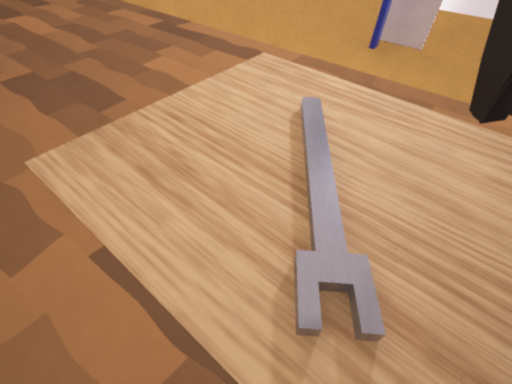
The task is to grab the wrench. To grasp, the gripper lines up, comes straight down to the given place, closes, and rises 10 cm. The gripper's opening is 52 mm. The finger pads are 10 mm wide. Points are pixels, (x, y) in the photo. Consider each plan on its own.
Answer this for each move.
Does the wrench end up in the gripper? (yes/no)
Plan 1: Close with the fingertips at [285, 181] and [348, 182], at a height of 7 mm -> yes
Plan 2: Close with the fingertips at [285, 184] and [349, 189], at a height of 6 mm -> yes
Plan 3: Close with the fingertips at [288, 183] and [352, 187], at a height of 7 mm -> yes
